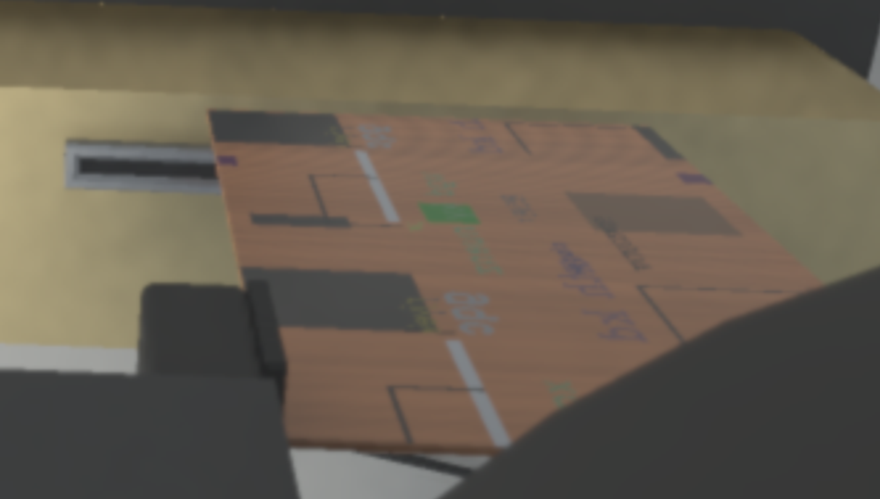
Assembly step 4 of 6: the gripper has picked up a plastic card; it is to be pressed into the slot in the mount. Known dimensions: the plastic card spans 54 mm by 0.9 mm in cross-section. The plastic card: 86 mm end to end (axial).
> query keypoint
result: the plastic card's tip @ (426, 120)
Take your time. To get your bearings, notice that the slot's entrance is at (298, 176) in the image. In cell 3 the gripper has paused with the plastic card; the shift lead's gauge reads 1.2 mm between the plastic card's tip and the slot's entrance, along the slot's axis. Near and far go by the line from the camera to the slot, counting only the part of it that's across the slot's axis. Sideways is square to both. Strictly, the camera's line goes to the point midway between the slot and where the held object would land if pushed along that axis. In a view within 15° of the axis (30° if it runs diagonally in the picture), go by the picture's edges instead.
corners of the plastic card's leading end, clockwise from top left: (217, 108), (636, 124), (635, 131), (217, 115)
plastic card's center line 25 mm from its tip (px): (470, 185)
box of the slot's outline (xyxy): [81, 160, 518, 193]
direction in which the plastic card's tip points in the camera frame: [0.02, -0.36, 0.93]
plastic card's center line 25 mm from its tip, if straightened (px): (468, 194)
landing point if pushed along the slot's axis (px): (425, 117)
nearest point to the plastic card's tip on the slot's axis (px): (299, 180)
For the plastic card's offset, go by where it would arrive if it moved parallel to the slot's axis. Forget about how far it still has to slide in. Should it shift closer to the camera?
No
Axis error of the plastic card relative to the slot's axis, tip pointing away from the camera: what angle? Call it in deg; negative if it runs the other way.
2
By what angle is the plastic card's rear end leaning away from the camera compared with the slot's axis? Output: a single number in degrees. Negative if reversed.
-2
